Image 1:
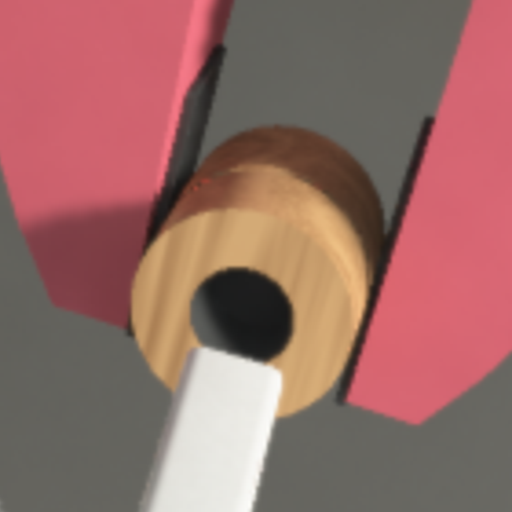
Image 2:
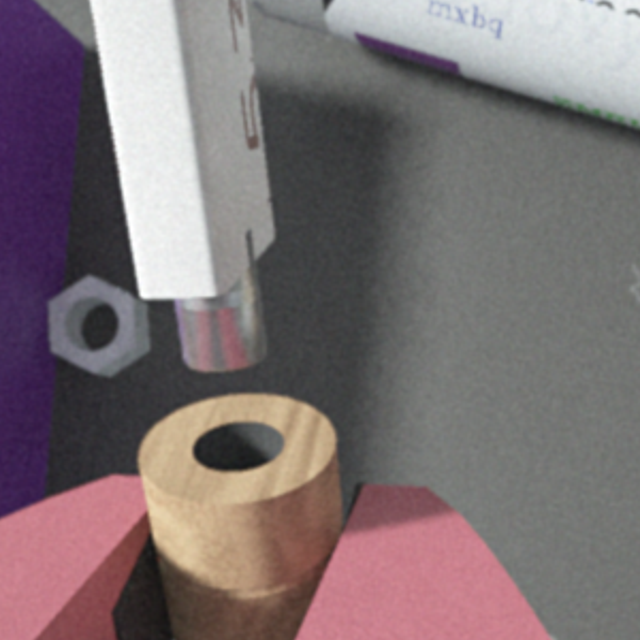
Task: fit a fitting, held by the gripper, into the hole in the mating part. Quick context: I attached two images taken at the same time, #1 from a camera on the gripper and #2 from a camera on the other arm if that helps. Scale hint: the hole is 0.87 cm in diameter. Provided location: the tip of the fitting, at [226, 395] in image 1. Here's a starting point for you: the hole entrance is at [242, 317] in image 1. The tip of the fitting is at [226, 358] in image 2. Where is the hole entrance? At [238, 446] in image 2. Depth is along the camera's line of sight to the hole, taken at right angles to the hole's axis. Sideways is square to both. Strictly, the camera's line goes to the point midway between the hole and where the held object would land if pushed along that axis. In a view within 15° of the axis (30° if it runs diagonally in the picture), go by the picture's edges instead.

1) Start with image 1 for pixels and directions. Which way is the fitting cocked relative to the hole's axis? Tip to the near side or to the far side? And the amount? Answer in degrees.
Near side, 11°

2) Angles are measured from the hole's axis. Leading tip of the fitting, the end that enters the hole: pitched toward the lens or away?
Toward the lens

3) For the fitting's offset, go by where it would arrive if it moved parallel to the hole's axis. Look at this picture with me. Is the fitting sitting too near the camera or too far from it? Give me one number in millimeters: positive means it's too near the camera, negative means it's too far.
-3 mm

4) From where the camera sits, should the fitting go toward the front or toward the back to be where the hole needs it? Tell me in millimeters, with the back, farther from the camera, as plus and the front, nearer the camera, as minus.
-3 mm

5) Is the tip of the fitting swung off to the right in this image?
No.

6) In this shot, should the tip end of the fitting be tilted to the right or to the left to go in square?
It should be tilted to the right.

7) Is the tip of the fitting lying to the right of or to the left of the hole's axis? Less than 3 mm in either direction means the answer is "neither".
neither

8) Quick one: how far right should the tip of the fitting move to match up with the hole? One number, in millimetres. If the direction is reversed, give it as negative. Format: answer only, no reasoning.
-1
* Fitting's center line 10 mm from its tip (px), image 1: [205, 471]
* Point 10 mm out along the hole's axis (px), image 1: [220, 364]
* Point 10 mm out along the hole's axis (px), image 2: [225, 355]
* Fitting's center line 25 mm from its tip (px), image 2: [186, 82]
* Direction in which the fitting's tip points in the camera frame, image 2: [0.03, 0.91, 0.41]
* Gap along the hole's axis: 8 mm
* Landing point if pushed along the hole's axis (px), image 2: [236, 425]
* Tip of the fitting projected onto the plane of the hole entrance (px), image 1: [243, 358]
